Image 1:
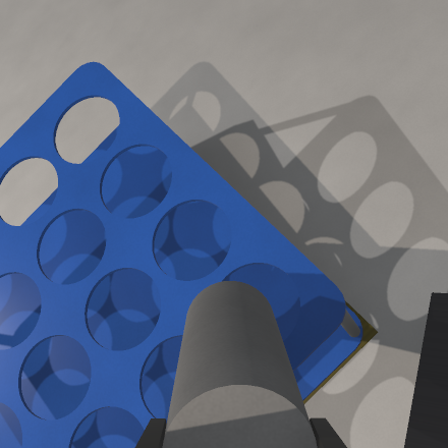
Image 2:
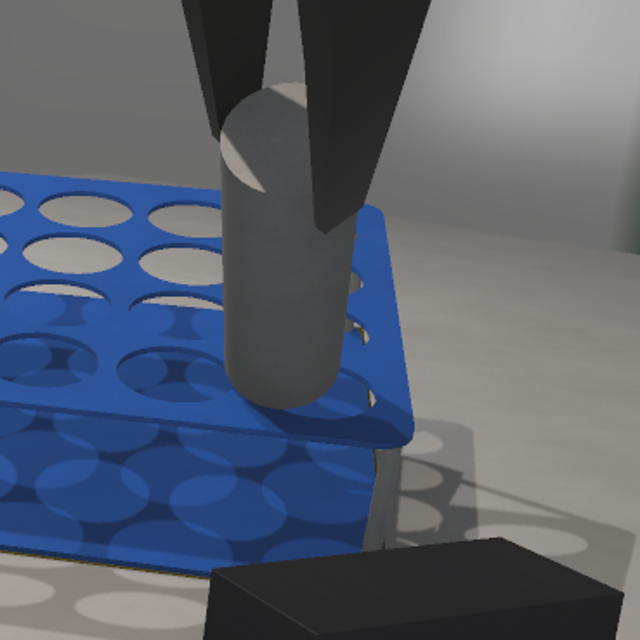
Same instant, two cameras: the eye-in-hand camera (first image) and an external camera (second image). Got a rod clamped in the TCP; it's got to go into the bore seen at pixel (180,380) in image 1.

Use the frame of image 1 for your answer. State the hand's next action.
Swing the rod's back end 17° up in the image and 29° away from the camera, pivoting on its tip. Move the rod 25 mm down in the image and 13 mm away from the camera. Then push it straight in.
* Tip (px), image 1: (230, 324)
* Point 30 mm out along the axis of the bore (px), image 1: (144, 370)
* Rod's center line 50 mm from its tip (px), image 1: (233, 375)
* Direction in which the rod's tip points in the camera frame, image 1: [0.00, -0.18, 0.98]
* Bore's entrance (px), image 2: (175, 373)
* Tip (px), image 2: (281, 359)
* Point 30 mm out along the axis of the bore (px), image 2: (186, 276)
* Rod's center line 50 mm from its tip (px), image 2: (286, 257)
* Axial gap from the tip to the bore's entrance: 9 mm
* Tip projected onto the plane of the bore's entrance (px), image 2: (277, 386)
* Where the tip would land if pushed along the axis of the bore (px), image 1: (237, 328)
